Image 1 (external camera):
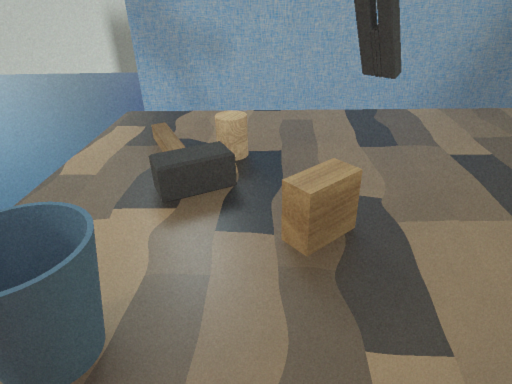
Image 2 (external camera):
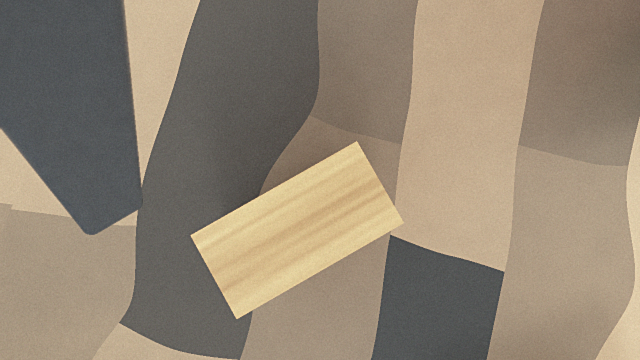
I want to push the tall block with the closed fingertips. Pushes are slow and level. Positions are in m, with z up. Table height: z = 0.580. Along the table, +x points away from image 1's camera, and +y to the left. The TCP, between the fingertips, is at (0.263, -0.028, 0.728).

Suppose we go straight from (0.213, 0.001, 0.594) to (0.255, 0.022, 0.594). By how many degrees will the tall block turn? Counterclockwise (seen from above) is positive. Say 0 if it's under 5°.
-30
